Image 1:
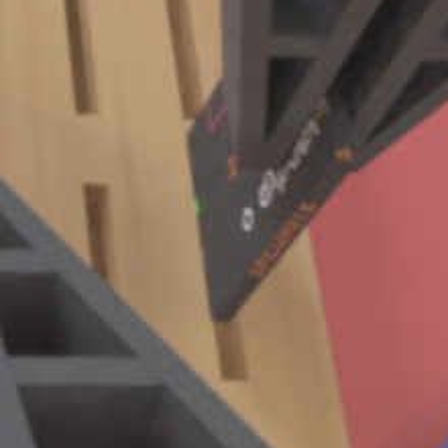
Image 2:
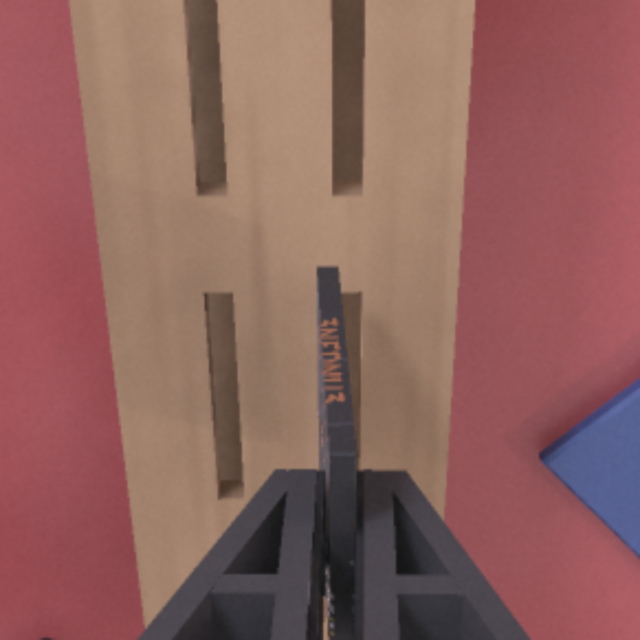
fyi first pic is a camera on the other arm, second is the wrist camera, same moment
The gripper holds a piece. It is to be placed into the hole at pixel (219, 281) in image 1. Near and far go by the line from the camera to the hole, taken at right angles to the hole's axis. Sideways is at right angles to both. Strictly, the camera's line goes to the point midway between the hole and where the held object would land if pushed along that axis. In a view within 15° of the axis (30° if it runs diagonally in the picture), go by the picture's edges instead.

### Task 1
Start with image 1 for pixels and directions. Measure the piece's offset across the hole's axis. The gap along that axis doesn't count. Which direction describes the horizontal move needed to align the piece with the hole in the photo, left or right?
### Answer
Right
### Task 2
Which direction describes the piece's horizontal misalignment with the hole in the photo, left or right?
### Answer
Left
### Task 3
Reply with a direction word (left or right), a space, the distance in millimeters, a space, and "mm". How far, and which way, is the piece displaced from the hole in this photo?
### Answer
left 4.3 mm
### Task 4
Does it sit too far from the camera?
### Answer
Yes.
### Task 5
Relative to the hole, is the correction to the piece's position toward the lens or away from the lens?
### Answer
Toward the lens
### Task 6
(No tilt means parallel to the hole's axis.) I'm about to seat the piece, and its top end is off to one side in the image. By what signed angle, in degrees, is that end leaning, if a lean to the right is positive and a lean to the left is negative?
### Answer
2°
